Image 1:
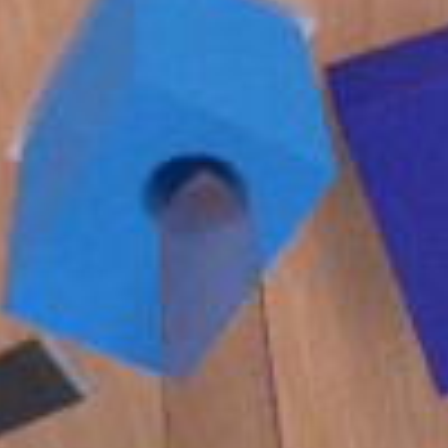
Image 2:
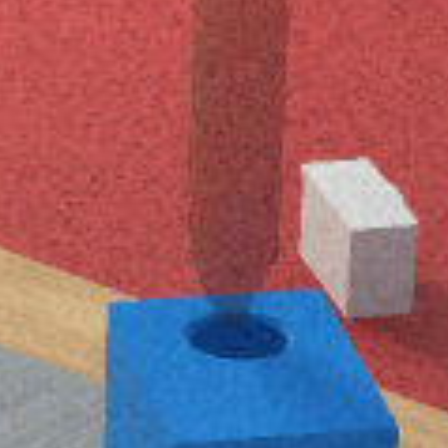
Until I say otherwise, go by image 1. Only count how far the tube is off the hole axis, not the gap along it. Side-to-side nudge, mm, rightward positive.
-2 mm

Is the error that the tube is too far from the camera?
No

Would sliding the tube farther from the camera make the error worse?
No
